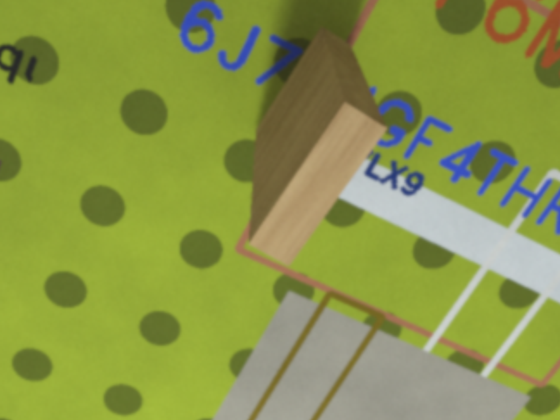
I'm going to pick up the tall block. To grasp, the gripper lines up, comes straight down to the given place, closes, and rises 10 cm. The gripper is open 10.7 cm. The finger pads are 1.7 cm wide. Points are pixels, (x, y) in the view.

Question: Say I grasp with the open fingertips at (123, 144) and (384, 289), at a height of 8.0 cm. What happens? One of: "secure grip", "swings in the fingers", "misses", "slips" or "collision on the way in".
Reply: secure grip
